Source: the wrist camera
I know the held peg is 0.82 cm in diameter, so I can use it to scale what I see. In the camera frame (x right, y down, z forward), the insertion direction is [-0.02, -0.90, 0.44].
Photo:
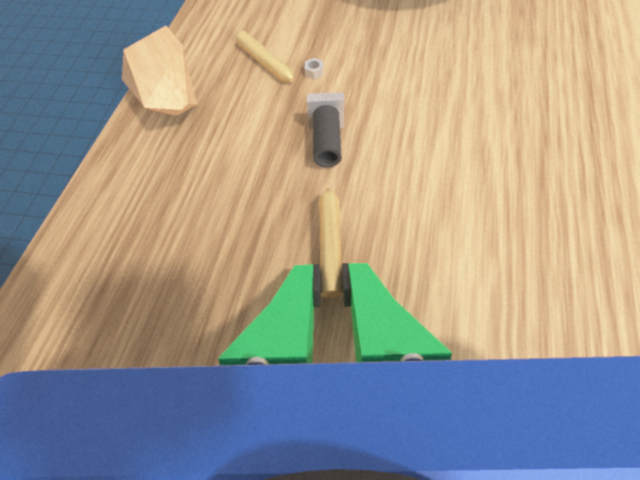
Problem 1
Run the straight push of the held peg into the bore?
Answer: Yes. It's lined up and straight, so guide it straight in.
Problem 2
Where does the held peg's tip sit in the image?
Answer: (328, 189)
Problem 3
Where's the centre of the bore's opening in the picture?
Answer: (327, 158)
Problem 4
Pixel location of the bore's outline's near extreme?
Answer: (327, 151)
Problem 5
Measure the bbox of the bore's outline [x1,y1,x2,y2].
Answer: [317, 151, 337, 164]
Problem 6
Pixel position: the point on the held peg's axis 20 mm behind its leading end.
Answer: (329, 231)
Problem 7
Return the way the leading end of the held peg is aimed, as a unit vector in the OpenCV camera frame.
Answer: [-0.02, -0.90, 0.44]
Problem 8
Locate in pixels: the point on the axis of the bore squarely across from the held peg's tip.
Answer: (328, 189)
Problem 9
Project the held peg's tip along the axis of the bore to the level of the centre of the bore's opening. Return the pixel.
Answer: (327, 158)
